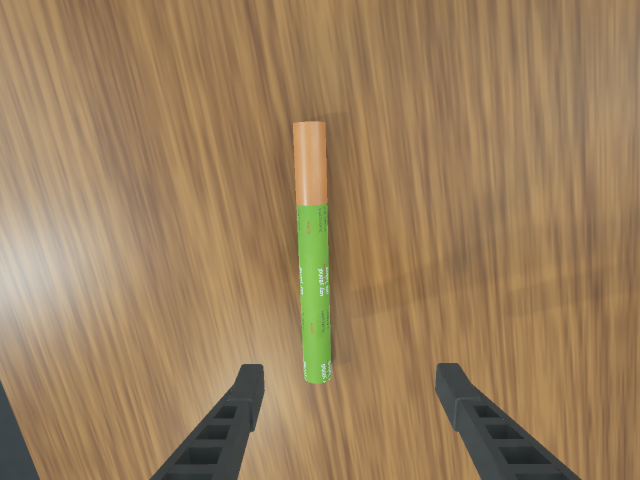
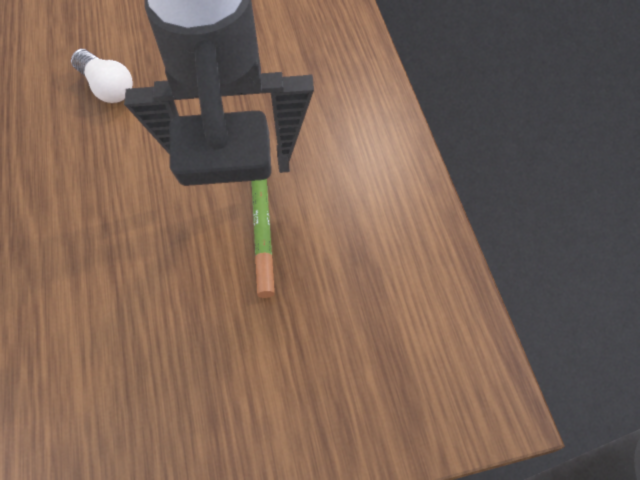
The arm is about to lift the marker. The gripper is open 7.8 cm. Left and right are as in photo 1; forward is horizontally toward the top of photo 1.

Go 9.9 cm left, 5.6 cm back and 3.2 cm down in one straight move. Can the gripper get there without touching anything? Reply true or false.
true
